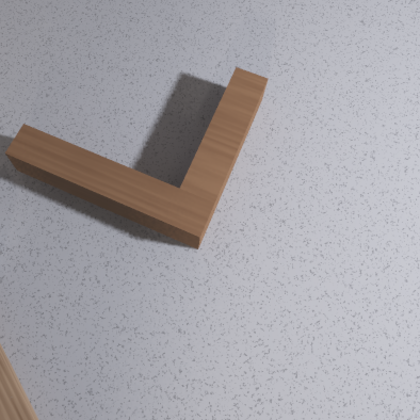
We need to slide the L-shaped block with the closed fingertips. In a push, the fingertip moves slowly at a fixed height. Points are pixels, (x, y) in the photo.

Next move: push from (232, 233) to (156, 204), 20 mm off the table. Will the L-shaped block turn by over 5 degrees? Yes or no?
Yes

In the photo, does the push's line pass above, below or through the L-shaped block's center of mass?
Below it

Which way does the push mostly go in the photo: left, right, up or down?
left
